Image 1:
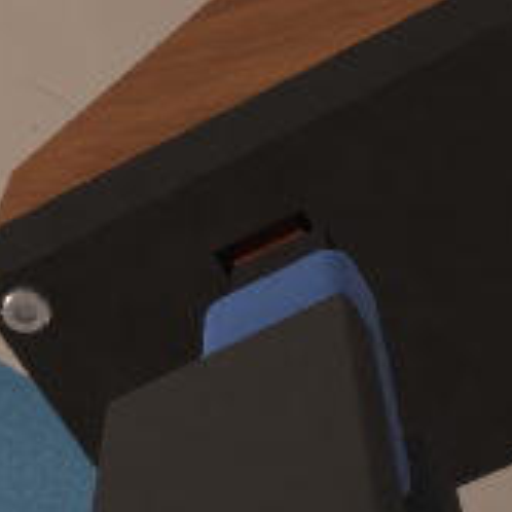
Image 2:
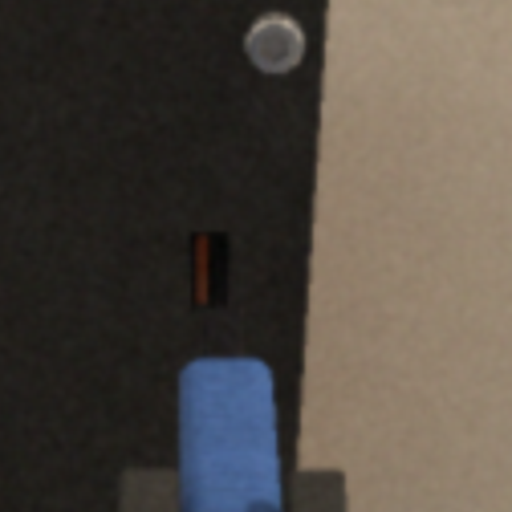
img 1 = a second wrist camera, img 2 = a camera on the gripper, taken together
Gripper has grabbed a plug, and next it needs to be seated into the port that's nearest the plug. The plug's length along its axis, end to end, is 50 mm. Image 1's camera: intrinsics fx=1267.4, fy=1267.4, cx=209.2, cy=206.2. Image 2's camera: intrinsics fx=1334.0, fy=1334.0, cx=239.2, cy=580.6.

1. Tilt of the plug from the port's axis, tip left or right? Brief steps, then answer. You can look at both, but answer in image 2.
Tip at [222, 346]
20 mm back along its center line: [227, 463]
If it were straight, that would be at [221, 463]
The difference has a component of 6.5 px right
At about 9.1 px/mm, that's 6.5 / 9.1 = 0.7 mm
Its rear end leans asin(0.7 / 20) = 2° that way, so its tip points left
So: left
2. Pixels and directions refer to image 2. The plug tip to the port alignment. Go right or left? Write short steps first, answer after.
Tip at [222, 346], port at [209, 275]
Gap along the axis ≈ 9.8 mm
Pushed straight in, it lands at [223, 296]
Its miss has a component of 14.2 px right
Scale that way ≈ 8.09 px/mm
Offset = 14.2 / 8.09 = 1.8 mm
So: left
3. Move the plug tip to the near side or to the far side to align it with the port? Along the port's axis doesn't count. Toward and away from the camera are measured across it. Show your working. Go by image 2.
Image 2: tip at [222, 346], port at [209, 275]
Image 1: tip at [286, 262], port at [266, 247]
Let g be the gap along the axis, d the offset away from image 2's camera, and s the offset to the right in image 2
s ≈ 1.8 mm
In image 2 it looks 8.3 mm out along the axis: 0.59 g + 0.81 d - 0.01 s = 8.3
In image 1 it looks 1.9 mm out along the axis: 0.45 g - 0.36 d - 0.82 s = 1.9
Solving: g = 9.9 mm, d = 3.0 mm
So: near side
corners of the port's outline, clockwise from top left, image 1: [211, 253], [302, 209], [320, 241], [231, 284]
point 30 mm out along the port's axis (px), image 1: [274, 381]
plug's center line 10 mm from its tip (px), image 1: [289, 302]
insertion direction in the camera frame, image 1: [0.01, -0.42, 0.91]
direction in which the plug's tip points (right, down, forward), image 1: [0.03, -0.39, 0.92]
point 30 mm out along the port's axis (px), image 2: [205, 442]
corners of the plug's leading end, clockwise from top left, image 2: [203, 306], [241, 305], [241, 384], [205, 385]
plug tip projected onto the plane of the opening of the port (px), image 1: [282, 224]
